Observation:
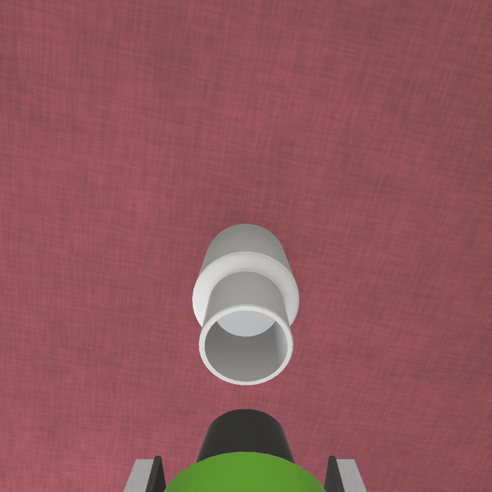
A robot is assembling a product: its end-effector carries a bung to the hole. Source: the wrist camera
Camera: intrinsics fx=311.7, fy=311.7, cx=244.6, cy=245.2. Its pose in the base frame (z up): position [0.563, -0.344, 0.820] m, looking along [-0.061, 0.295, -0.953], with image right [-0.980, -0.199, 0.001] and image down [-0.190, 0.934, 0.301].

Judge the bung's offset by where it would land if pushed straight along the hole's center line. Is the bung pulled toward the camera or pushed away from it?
pushed

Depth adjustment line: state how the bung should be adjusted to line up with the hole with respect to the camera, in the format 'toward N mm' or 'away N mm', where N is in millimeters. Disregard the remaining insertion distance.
toward 11.4 mm

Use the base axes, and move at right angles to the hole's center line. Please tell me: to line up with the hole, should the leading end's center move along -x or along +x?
+x

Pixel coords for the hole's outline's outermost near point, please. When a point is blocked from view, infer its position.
[246, 310]

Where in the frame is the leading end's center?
[245, 440]

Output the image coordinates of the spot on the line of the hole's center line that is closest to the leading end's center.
[246, 402]

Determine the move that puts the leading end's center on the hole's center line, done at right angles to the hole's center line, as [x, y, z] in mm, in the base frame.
[2.0, -11.3, 0.0]

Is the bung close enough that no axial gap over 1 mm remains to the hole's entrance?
no

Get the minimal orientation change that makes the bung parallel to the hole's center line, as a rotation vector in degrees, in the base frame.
[0, 0, 0]

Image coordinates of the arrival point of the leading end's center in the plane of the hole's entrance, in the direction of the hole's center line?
[245, 379]

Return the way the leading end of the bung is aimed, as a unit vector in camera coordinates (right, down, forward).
[0.01, -0.30, 0.95]

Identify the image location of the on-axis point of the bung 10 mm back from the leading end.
[245, 482]

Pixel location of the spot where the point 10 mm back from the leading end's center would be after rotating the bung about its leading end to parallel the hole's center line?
[245, 482]

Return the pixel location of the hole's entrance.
[246, 347]
